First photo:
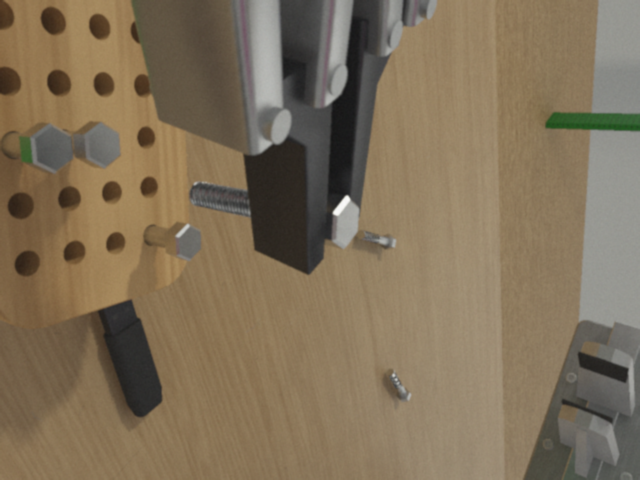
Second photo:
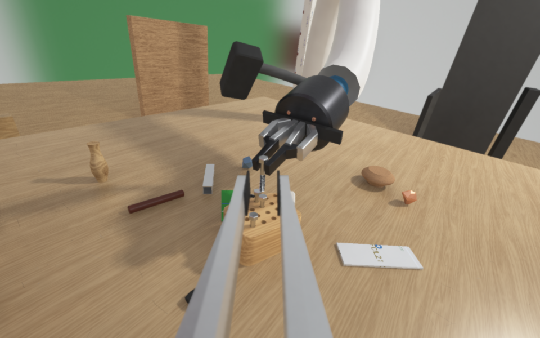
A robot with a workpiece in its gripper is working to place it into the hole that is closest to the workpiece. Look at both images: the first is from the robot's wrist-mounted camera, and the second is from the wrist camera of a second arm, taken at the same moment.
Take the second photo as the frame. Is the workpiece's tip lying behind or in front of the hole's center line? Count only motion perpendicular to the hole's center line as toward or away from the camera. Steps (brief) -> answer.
The second photo: tip at (261, 190), hole at (257, 215)
The first photo: tip at (197, 193), hole at (112, 192)
Let g be the gap along the axis, d the offset away from the second photo's camera, and s the offset to the right in the second photo
s ≈ 2.1 mm
In the second photo it looks 27.5 mm out along the axis: 0.78 g + 0.62 d = 27.5
In the first photo it looks 18.8 mm out along the axis: 0.6 g - 0.75 d + 0.28 s = 18.8
Solving: g = 33.4 mm, d = 2.4 mm
Answer: Behind

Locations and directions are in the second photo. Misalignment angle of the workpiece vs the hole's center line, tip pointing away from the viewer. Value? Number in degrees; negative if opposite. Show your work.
If it were straight, the workpiece would be seen about 57° from end-on
It's seen about 56° from end-on
Its tail end leans 57 - 56 = 1° toward the viewer, so its tip points away from the viewer
Answer: 1

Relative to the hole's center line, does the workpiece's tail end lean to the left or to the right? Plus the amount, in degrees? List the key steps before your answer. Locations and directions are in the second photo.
Tip at (261, 190)
30 mm back along its center line: (263, 166)
If it were straight, that would be at (264, 166)
The difference has a component of 1.0 px to the left
At about 0.96 px/mm, that's 1.0 / 0.96 = 1.0 mm
Its tail end leans asin(1.0 / 30) = 2° that way, so its tip points to the right
Answer: 2° left

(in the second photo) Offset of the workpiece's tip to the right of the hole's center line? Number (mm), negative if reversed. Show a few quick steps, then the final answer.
Tip at (261, 190), hole at (257, 215)
Gap along the axis ≈ 33.1 mm
Pushed straight in, it lands at (259, 214)
Its miss has a component of 1.8 px to the right
Scale that way ≈ 0.86 px/mm
Offset = 1.8 / 0.86 = 2.1 mm
Answer: 2.1
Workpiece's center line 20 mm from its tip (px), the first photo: (264, 206)
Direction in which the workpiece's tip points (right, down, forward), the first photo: [-0.82, -0.19, 0.54]
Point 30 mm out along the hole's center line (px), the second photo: (259, 194)
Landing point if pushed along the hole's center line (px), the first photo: (108, 181)

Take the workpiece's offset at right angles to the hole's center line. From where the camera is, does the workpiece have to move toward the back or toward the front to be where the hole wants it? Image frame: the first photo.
back

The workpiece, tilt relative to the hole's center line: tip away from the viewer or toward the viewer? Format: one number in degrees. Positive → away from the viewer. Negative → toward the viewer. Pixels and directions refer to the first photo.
-1
